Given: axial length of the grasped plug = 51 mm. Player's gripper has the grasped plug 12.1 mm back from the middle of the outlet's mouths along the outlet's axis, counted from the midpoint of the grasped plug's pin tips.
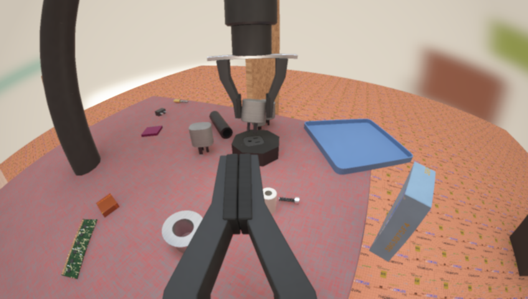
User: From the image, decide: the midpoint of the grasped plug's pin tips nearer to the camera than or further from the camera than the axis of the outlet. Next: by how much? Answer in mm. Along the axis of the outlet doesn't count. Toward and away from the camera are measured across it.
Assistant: Unclear from this view: probably between 2.0 mm nearer and 12.0 mm further. A closer look or another angle would help.
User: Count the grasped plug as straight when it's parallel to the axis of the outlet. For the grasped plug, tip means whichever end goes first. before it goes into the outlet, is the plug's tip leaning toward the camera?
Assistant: yes
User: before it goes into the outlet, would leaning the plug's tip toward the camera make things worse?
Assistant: yes
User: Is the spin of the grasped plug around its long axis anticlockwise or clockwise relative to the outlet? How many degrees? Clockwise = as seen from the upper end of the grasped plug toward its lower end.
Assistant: Can't tell exactly from this view: somewhere between 48° clockwise and 2° clockwise. A closer look or another angle would help.
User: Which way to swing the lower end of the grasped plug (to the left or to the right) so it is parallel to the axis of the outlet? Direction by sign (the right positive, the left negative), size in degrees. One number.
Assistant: 7
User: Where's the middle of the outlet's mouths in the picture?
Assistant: (253,140)
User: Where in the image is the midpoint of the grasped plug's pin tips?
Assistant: (251,131)
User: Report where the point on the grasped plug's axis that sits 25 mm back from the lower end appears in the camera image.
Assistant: (253,116)
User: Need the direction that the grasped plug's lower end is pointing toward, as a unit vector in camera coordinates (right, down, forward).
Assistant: [-0.09, 0.93, 0.37]
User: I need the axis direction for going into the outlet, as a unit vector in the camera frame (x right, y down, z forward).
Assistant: [0.02, 0.84, 0.54]
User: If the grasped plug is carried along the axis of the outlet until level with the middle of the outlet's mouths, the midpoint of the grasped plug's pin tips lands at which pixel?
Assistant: (252,138)
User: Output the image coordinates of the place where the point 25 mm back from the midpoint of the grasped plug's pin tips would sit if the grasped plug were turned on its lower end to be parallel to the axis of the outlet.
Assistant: (251,117)
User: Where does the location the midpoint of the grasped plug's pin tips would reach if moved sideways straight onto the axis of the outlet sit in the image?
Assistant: (253,133)
